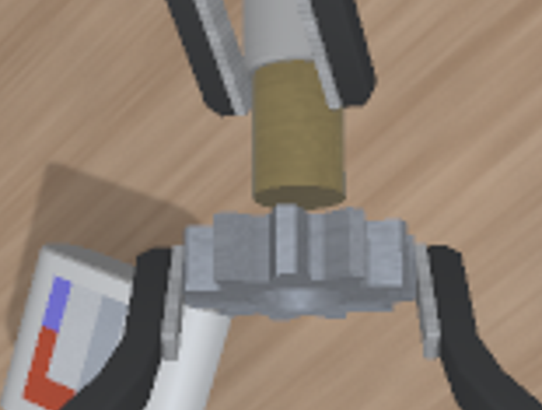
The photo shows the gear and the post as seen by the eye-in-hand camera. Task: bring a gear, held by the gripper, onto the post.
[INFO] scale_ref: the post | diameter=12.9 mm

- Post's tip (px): (299, 198)
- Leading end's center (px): (298, 237)
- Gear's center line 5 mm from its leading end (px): (299, 274)
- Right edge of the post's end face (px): (345, 198)
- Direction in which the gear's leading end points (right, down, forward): [-0.01, -0.98, 0.21]
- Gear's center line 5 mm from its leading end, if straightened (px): (299, 274)
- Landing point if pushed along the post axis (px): (298, 188)
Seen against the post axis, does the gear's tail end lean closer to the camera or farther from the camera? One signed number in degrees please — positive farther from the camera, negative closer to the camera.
-1.2
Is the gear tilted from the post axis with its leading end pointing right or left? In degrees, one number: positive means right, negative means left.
0.0
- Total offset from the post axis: 5.0 mm
